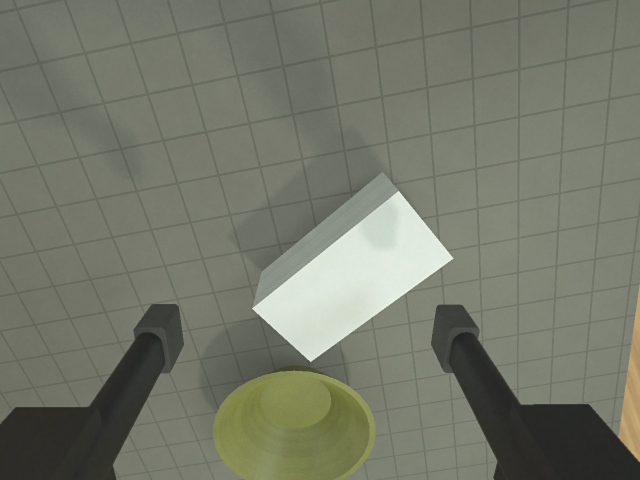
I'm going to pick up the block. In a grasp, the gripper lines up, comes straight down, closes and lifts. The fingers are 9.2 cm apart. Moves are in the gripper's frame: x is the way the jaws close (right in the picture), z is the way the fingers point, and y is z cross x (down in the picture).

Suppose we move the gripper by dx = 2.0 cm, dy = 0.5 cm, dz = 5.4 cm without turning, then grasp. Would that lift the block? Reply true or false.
true

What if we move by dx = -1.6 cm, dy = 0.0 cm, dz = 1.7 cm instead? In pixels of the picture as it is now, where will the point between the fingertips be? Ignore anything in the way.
(268, 301)

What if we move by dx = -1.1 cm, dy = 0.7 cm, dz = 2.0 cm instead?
(283, 310)

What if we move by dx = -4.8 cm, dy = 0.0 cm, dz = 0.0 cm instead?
(175, 325)

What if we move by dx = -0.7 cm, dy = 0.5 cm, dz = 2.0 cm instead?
(292, 308)
